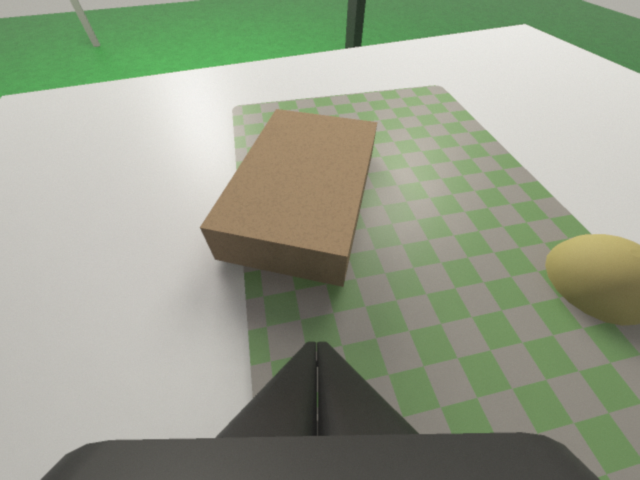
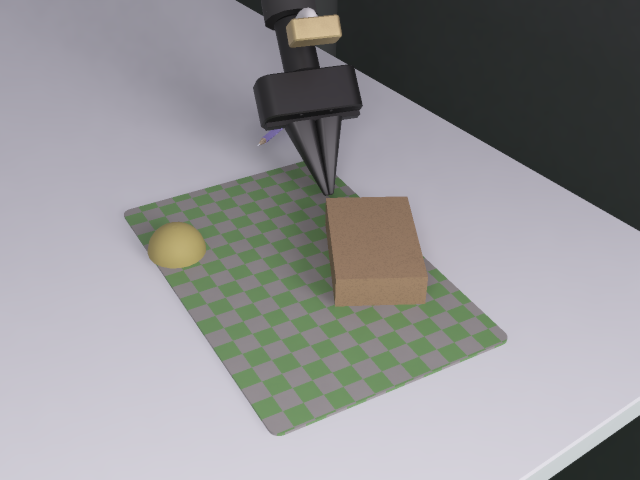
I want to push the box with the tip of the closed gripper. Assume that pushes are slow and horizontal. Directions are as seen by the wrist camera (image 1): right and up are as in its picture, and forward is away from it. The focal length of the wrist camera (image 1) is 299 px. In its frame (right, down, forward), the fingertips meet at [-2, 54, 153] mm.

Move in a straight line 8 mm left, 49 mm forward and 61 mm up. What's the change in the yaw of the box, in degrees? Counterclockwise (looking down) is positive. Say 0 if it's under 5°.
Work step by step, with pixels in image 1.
The push goes from [316, 344] to [306, 228].
In image 1, it goes mostly up.
The center of mass is at [304, 183]. Projected to the push's height, it's at [304, 191].
The push's line passes through the center of mass.
Pushing up, through the center of mass, slides it with almost no turn.
Answer: 0

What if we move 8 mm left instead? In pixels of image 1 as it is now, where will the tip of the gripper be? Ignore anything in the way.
[300, 344]
